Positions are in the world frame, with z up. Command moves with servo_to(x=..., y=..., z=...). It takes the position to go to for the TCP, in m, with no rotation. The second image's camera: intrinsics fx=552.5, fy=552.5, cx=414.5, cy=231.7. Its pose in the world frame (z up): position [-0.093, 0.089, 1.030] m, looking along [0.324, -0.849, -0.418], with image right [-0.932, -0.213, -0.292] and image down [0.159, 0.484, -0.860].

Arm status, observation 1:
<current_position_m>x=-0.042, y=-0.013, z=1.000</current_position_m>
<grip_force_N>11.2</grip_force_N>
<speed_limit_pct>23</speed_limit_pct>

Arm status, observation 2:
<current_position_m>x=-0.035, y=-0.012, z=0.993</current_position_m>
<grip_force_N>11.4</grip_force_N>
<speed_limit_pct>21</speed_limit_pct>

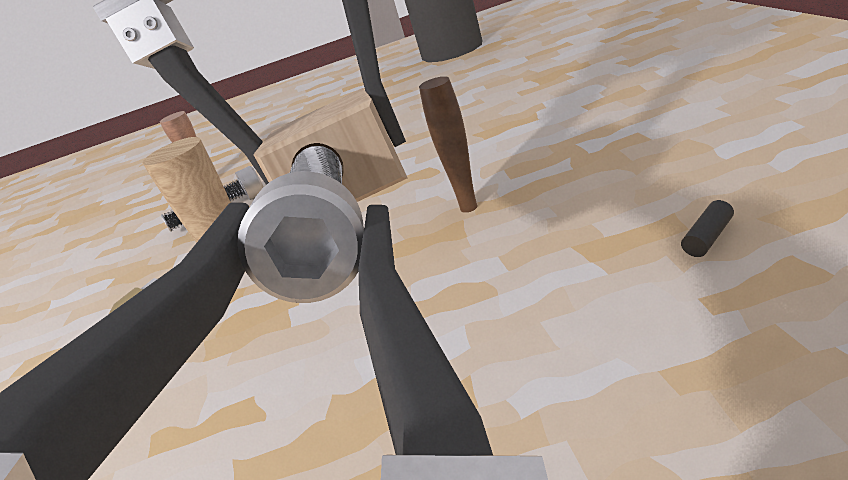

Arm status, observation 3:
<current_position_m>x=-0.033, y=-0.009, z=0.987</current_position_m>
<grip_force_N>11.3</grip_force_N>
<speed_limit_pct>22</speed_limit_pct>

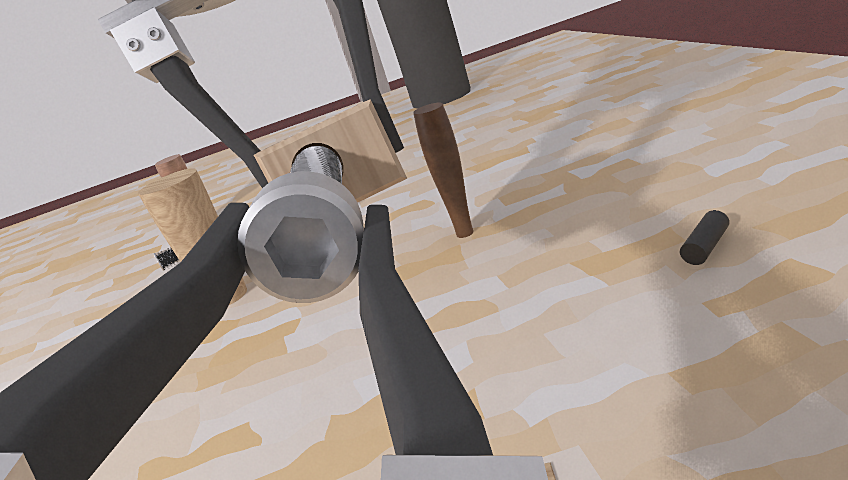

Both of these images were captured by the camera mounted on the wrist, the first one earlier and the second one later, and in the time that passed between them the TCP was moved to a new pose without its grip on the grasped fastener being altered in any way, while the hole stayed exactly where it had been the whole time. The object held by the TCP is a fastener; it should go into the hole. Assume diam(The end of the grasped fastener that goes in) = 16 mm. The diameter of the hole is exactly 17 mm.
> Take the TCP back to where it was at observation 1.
servo_to(x=-0.042, y=-0.013, z=1.000)
